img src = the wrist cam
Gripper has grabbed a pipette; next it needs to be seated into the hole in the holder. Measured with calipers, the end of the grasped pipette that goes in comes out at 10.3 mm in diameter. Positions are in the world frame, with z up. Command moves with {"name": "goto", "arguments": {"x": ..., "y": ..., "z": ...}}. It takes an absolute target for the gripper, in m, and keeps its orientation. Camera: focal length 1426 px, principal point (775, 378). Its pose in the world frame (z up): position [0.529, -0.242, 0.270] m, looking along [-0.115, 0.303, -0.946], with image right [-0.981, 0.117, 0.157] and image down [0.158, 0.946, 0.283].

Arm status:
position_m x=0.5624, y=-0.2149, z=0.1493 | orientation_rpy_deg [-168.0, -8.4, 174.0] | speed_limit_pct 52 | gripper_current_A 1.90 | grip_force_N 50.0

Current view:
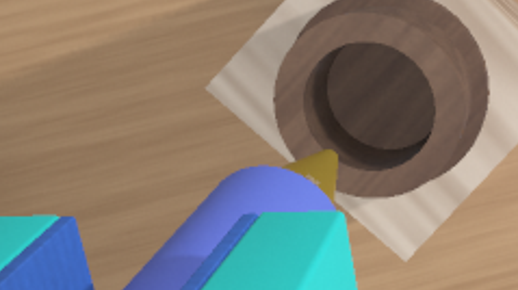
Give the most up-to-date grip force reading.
50.0 N

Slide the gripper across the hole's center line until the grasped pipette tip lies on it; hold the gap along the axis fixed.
{"name": "goto", "arguments": {"x": 0.5579, "y": -0.2191, "z": 0.1493}}

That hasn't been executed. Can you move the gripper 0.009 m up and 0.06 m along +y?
{"name": "goto", "arguments": {"x": 0.5624, "y": -0.1549, "z": 0.1583}}
